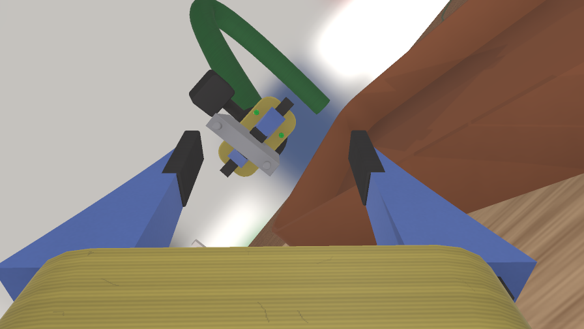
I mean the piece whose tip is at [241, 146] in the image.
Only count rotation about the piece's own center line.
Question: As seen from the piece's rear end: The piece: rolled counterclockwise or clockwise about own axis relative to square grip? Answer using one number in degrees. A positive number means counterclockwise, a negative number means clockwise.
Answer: -4

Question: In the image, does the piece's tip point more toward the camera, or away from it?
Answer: toward

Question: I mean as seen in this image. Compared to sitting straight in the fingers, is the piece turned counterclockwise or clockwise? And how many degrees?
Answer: 4° counterclockwise

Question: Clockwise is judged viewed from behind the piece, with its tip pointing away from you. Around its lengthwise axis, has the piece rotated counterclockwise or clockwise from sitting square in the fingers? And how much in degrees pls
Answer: 4° clockwise
